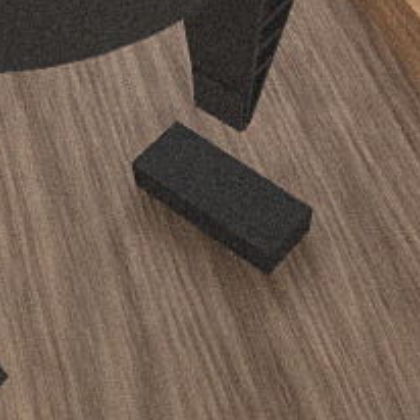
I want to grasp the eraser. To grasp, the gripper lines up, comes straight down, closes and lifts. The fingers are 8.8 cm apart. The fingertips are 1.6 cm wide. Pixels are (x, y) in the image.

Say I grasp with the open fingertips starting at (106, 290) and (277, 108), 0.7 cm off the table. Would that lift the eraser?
Yes
